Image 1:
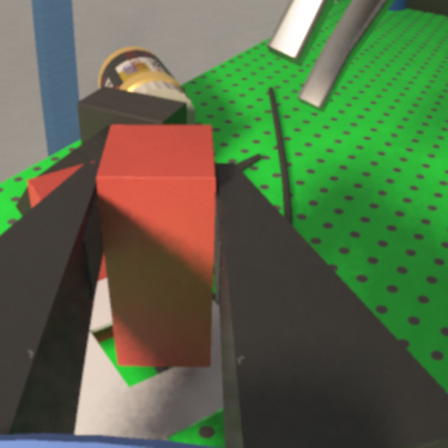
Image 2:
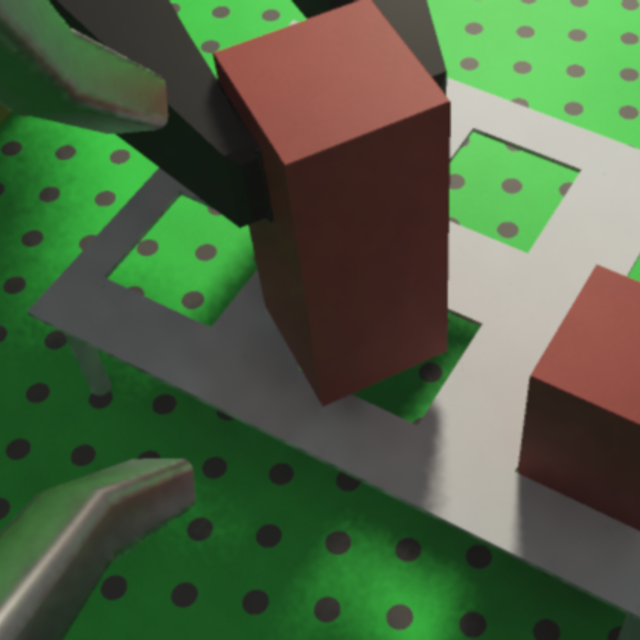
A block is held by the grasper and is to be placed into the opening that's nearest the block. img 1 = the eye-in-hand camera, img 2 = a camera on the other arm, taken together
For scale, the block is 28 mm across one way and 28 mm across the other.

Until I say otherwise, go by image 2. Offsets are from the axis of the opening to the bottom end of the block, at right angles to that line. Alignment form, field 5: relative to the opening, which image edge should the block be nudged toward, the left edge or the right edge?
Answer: Right edge
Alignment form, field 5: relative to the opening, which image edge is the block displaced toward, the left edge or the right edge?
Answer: Left edge
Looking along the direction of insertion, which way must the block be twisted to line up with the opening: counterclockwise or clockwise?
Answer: counterclockwise
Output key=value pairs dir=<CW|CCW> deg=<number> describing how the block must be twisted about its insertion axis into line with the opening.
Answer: dir=CCW deg=33
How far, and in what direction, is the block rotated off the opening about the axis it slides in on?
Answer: 33 degrees clockwise
